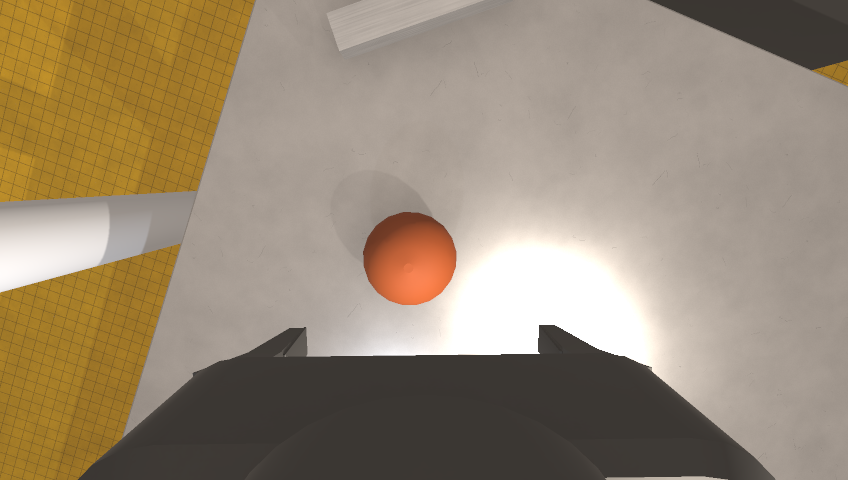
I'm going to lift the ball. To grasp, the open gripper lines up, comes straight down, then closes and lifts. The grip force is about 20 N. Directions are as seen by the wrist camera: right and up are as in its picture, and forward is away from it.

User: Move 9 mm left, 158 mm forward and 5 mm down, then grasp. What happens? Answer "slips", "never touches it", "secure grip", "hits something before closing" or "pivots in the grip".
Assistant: slips

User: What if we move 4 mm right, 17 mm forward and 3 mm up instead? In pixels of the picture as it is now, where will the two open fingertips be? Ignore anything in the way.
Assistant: (327, 323) and (536, 321)

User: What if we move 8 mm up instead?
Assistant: (307, 320) and (538, 317)

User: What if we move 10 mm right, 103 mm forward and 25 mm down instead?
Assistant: (366, 340) and (509, 338)

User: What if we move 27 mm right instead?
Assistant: (374, 340) and (605, 337)

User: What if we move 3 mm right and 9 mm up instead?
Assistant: (314, 317) and (545, 314)

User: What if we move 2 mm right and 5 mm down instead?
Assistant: (312, 352) and (543, 349)

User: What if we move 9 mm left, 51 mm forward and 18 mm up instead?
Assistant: (317, 282) and (494, 280)

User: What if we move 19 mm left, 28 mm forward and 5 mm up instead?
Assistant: (283, 314) and (480, 312)
